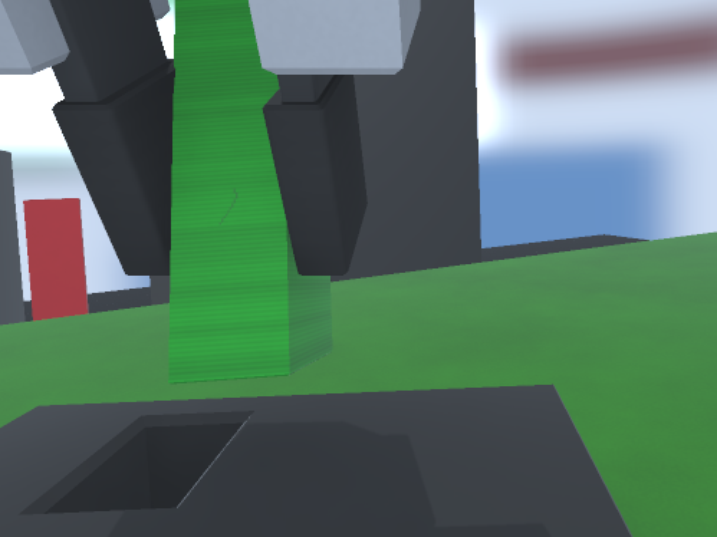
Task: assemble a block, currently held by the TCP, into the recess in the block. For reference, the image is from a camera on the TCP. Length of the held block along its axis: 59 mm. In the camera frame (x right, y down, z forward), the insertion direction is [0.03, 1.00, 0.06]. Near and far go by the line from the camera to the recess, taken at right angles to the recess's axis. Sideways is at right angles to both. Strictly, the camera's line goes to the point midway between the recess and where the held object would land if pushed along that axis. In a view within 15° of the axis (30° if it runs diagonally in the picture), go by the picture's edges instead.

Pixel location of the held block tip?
(262,366)
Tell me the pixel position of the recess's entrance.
(156,453)
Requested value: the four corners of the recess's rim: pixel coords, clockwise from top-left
(38,507), (144,419), (243,414), (172,500)
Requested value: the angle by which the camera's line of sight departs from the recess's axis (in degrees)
65°
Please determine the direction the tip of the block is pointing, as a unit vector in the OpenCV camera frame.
[0.07, 0.99, -0.15]
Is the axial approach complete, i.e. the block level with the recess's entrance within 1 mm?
no
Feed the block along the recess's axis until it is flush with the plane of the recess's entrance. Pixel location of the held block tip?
(266,446)
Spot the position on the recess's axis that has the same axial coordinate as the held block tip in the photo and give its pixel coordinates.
(150,372)
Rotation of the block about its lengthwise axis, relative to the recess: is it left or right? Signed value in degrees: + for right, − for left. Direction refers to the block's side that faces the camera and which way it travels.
-2
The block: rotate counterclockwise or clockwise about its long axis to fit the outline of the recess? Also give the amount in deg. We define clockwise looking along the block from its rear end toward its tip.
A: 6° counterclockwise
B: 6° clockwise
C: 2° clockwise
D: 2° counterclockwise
D
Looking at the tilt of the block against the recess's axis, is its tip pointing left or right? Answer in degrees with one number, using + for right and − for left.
-4
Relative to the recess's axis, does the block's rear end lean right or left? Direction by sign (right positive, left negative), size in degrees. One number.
4
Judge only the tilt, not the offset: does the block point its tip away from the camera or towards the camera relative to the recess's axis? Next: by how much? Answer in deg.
towards, 12°
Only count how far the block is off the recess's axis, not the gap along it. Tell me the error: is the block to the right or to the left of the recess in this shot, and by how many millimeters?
To the right, 14.7 millimeters
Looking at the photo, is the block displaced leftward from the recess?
No
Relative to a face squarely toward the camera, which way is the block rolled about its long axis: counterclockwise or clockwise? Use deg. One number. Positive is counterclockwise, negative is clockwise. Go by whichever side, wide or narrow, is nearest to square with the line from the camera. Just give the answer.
-22
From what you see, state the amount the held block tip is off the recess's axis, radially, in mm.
16.0 mm
